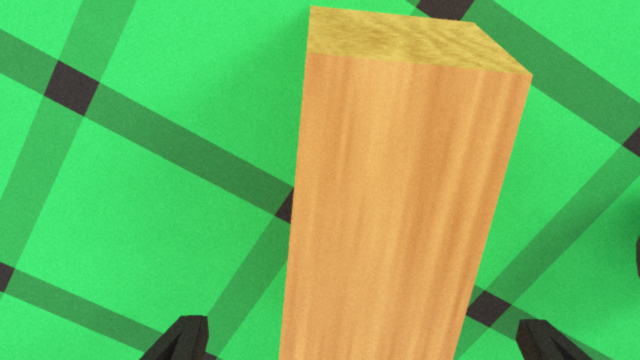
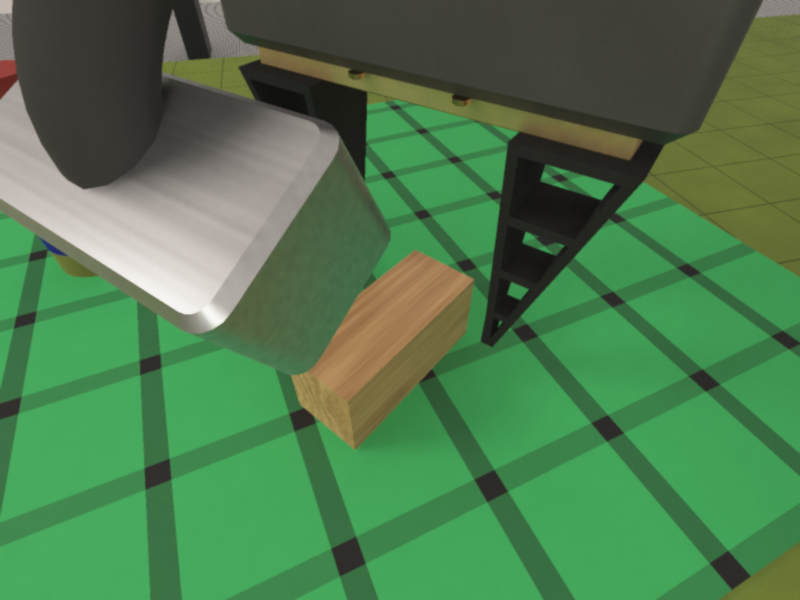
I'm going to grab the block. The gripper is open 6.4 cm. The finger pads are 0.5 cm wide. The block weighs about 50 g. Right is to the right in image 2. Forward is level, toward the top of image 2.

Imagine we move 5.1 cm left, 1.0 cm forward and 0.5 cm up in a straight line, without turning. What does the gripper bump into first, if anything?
The block
